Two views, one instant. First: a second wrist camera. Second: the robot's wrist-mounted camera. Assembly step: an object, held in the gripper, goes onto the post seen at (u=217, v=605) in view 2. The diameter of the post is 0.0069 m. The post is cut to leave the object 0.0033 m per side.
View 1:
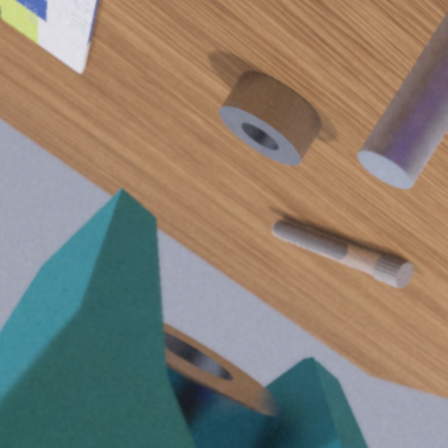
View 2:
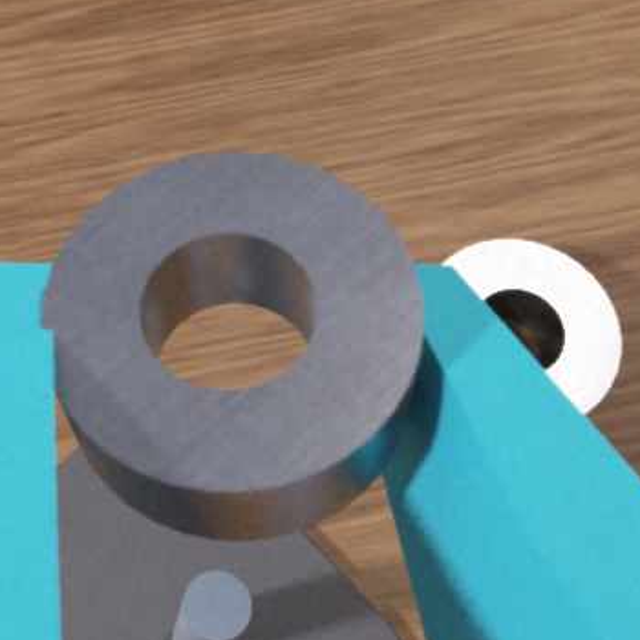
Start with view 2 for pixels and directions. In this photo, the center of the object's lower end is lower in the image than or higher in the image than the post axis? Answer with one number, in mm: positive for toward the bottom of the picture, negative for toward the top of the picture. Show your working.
Leading end at (234, 374), post at (217, 605)
Gap along the axis ≈ 27.7 mm
Pushed straight on, it lands at (217, 443)
Its miss has a component of 162.3 px toward the top of the picture
Scale that way ≈ 9.77 px/mm
Offset = 162.3 / 9.77 = 16.6 mm
Final answer: -16.6
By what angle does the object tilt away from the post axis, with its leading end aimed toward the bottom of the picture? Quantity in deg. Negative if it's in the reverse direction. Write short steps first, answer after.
Leading end at (234, 374)
10 mm back along its center line: (228, 321)
If it were straight, that would be at (243, 339)
The difference has a component of 19.6 px toward the top of the picture
At about 12.31 px/mm, that's 19.6 / 12.31 = 1.6 mm
Its back end leans asin(1.6 / 10) = 9° that way, so its leading end points toward the bottom of the picture
Final answer: 9
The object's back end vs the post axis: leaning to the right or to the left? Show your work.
Leading end at (234, 374)
10 mm back along its center line: (228, 321)
If it were straight, that would be at (243, 339)
The difference has a component of 13.9 px to the left
At about 12.93 px/mm, that's 13.9 / 12.93 = 1.1 mm
Its back end leans asin(1.1 / 10) = 6° that way, so its leading end points to the right
Final answer: Left
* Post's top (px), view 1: (384, 170)
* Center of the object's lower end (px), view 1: (187, 352)
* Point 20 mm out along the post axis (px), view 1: (286, 324)
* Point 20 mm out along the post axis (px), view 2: (230, 585)
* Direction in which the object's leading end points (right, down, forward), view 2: [0.16, 0.50, 0.85]
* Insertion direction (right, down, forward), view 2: [0.06, 0.36, 0.93]
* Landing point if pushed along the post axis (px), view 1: (305, 165)
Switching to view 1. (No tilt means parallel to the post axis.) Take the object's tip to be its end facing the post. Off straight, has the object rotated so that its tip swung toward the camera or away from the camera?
Toward the camera
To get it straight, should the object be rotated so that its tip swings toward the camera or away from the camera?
Away from the camera
